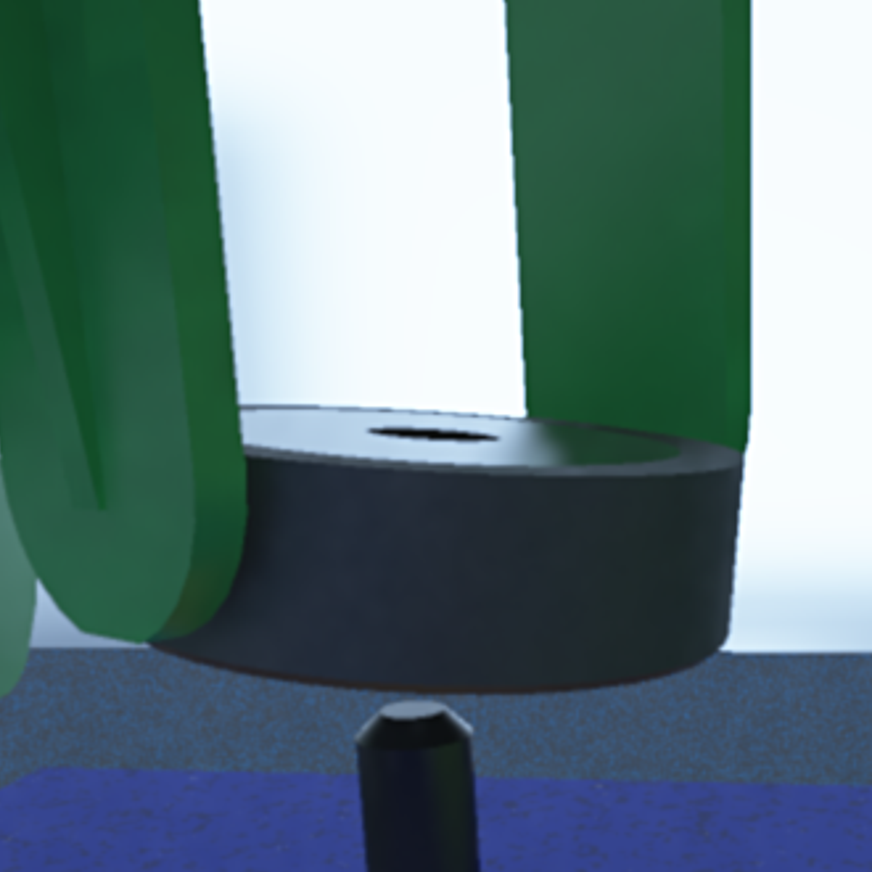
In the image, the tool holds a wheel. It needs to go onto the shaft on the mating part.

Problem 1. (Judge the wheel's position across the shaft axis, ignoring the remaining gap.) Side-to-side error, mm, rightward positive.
1.5 mm
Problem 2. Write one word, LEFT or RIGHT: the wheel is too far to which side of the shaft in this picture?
RIGHT
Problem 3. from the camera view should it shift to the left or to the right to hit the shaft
to the left
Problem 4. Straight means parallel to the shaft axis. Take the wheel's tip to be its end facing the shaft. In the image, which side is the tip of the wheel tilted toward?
Left
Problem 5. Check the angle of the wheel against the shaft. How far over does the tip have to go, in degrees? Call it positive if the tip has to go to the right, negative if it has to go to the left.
+6°
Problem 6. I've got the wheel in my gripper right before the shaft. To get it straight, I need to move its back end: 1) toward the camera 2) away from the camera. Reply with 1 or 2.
2
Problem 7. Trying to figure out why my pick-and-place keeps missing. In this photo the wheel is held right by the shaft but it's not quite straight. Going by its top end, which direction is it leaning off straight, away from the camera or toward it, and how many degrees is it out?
Toward the camera, 2°
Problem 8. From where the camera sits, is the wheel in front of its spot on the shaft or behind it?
in front
